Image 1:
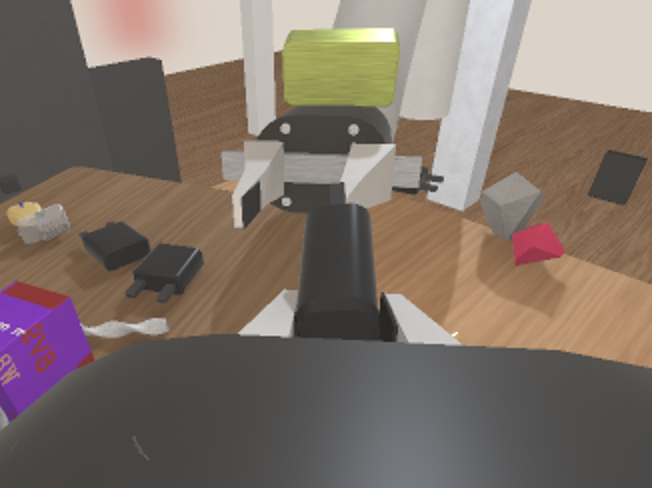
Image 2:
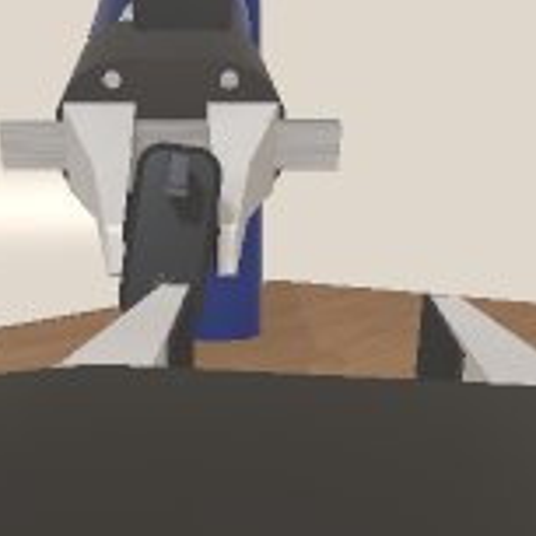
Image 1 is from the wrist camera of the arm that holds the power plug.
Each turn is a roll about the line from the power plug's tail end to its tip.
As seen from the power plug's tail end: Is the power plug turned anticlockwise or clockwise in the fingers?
anticlockwise
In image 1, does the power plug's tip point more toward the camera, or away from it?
away
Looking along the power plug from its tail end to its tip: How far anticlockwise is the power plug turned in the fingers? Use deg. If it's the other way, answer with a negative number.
8.5
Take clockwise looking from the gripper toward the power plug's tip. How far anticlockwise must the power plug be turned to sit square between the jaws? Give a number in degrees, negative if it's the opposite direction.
-8.5
